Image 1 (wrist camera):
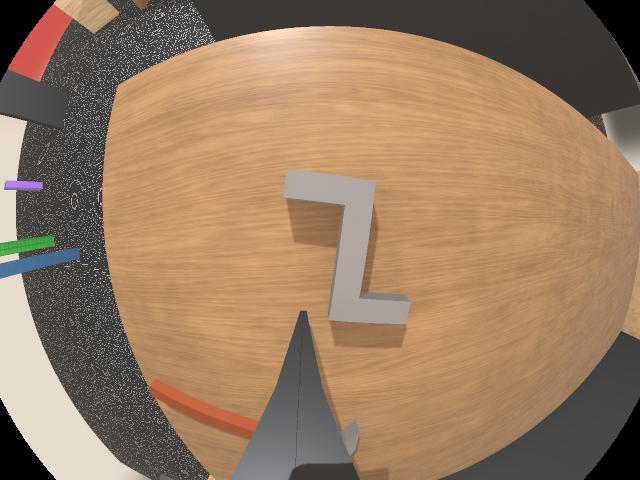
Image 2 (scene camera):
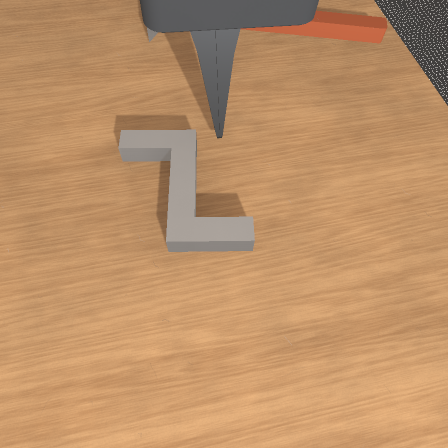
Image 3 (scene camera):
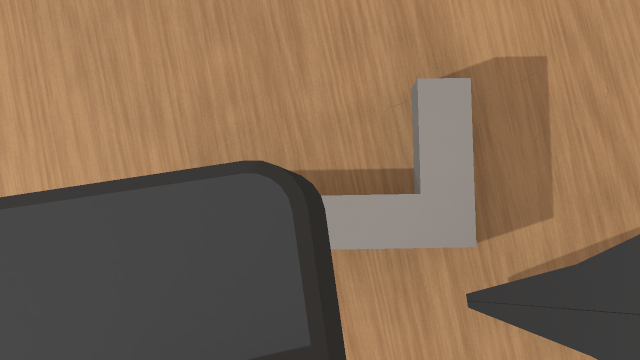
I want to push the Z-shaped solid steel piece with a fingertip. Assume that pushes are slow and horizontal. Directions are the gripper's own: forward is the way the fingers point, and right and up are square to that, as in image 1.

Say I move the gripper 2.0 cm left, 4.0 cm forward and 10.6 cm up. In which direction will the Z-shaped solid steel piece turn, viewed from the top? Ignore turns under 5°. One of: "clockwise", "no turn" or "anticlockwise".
no turn

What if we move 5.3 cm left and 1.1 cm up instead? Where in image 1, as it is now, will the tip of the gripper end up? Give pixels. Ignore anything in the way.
(230, 300)
